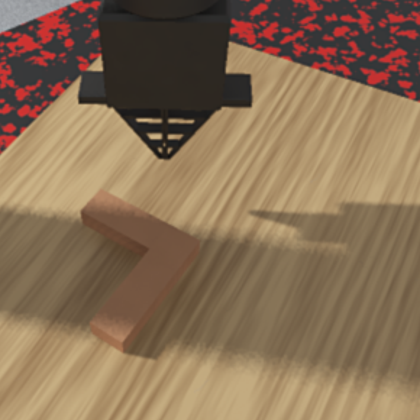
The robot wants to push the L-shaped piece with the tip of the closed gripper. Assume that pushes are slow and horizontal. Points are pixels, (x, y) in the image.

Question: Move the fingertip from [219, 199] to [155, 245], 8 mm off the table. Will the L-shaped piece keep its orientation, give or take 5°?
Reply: Yes
